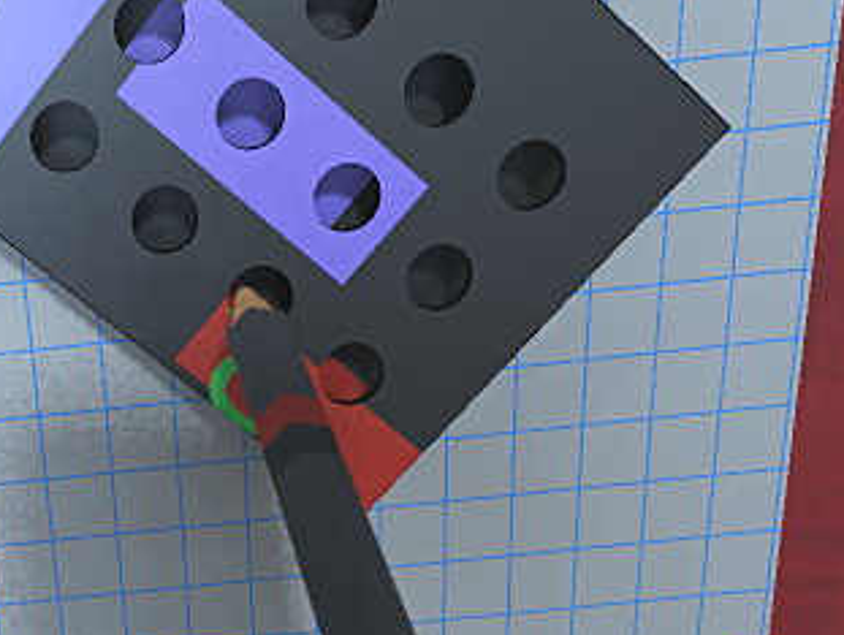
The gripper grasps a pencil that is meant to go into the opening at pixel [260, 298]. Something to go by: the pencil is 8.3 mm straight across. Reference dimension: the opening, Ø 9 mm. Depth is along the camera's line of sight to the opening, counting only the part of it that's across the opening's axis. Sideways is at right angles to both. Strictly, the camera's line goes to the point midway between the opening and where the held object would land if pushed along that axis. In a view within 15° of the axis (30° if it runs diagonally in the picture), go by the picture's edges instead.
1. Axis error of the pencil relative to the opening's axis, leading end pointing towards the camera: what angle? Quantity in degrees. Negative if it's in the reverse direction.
7.1
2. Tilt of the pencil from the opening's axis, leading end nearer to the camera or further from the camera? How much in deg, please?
7.1° nearer
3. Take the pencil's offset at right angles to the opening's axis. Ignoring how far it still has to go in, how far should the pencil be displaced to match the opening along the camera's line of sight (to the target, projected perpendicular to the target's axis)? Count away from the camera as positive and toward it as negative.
+6.2 mm
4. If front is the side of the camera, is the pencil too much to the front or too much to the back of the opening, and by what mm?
Too much to the front, 6.2 mm.
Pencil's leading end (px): [240, 284]
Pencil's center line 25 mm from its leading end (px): [269, 364]
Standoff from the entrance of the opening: 11.5 mm
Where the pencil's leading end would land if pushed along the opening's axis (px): [230, 265]
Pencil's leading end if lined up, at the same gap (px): [272, 320]
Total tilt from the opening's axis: 7.7°
